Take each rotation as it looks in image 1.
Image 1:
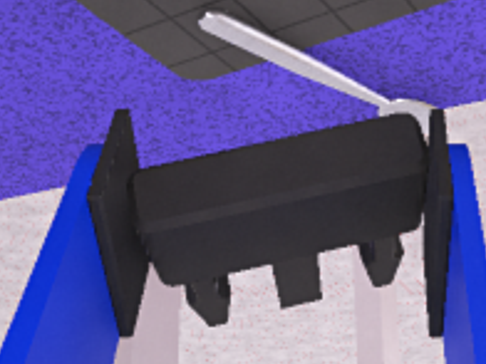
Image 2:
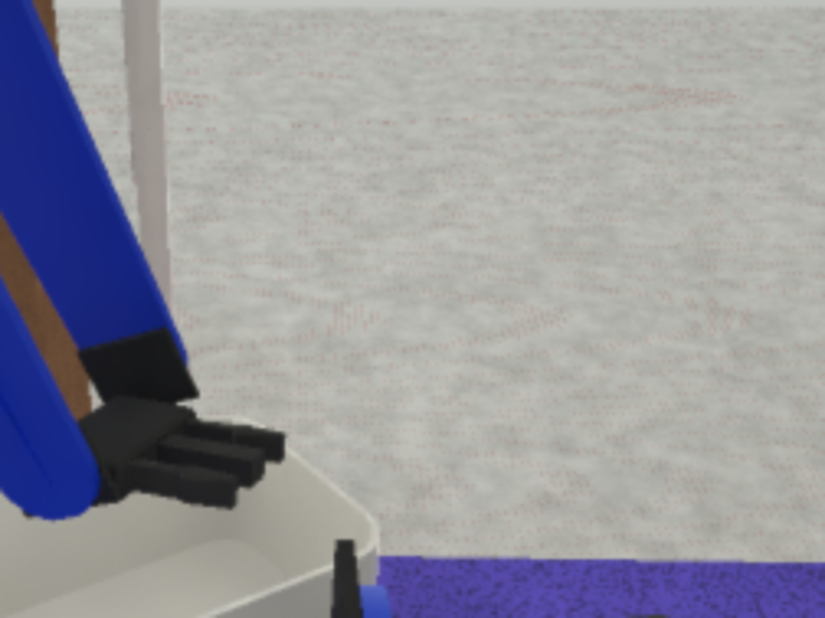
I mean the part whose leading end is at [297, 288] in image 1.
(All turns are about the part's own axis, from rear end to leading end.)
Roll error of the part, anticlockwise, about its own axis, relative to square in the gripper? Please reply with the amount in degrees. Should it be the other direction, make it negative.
14

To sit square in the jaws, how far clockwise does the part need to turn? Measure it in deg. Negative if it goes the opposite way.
14
